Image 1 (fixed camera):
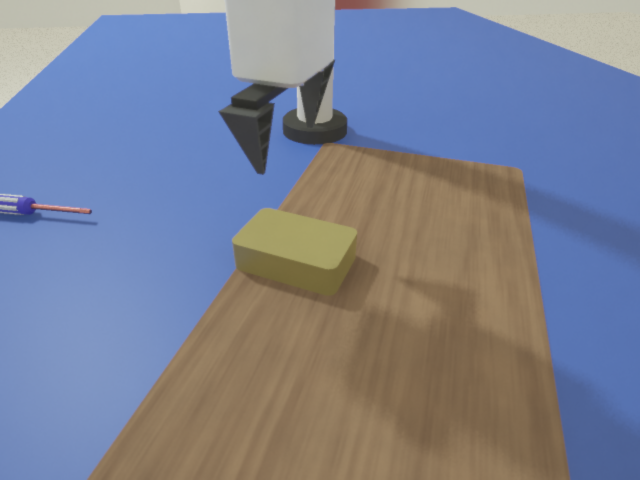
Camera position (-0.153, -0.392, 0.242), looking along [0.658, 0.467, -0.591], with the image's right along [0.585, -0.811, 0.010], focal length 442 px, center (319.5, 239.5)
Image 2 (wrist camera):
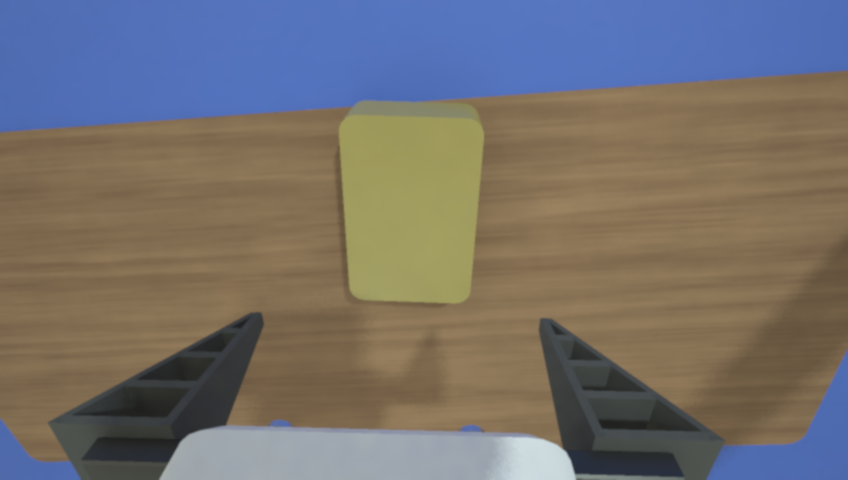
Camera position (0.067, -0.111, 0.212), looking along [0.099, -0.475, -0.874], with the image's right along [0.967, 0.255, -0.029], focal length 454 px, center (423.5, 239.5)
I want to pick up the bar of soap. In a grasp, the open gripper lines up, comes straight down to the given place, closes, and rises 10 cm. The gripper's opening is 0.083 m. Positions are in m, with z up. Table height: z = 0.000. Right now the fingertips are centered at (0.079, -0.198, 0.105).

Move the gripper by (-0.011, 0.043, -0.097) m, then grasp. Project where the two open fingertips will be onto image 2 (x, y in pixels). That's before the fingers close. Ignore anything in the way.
(321, 100) and (510, 101)

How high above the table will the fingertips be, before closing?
0.008 m

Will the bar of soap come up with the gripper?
No.
